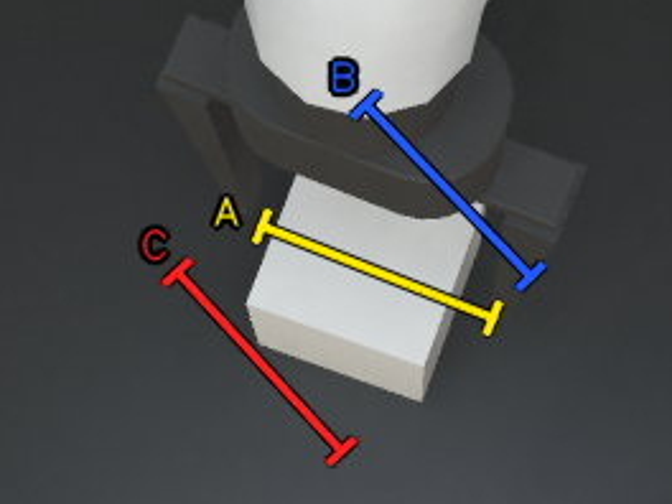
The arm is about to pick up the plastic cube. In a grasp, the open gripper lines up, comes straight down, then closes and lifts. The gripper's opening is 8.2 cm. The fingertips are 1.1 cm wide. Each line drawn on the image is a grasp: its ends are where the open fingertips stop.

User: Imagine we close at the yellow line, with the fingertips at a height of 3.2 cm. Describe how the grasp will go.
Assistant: It's held firmly, and lifts cleanly.
